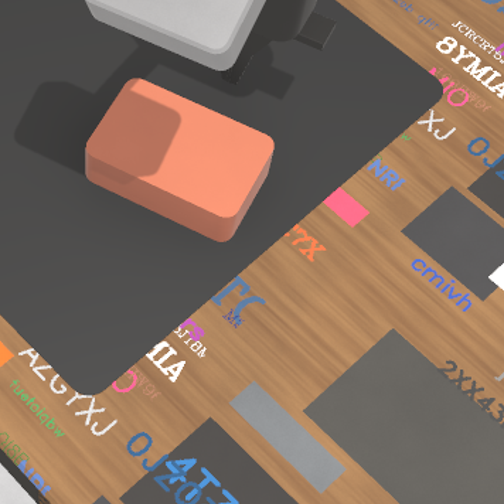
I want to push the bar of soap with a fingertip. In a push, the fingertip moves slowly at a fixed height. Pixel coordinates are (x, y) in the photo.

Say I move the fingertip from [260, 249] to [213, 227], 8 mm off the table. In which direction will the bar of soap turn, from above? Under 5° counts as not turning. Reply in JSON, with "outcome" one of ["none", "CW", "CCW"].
{"outcome": "CW"}
